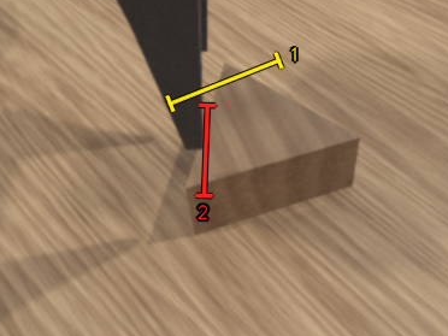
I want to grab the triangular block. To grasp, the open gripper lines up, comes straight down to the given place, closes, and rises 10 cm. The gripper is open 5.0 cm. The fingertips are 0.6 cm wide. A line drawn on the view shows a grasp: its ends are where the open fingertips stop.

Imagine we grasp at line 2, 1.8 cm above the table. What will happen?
A finger hits the triangular block on the way in.
